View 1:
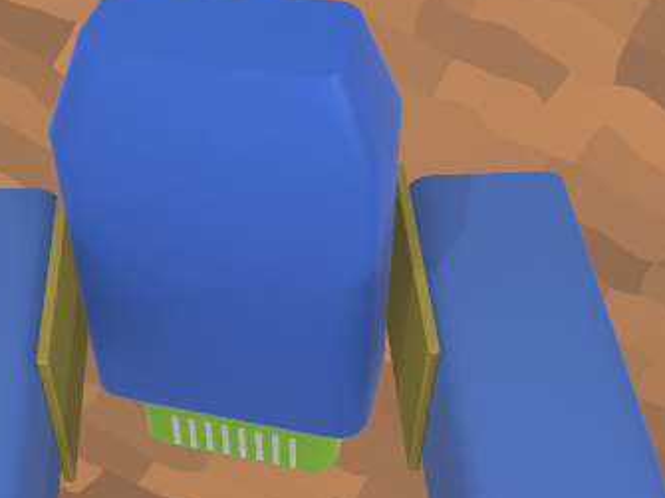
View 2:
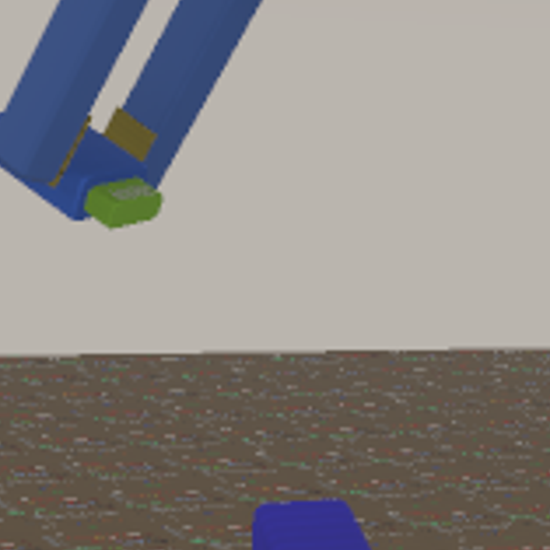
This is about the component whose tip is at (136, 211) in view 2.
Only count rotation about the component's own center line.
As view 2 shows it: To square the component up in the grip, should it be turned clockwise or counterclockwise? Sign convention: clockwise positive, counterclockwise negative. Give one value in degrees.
+17
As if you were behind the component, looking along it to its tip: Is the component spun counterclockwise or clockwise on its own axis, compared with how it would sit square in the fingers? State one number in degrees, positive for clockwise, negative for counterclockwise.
+17
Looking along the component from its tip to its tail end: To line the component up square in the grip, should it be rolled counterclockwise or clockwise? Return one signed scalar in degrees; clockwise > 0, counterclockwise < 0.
+17
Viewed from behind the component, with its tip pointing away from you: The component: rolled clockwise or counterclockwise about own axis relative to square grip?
clockwise
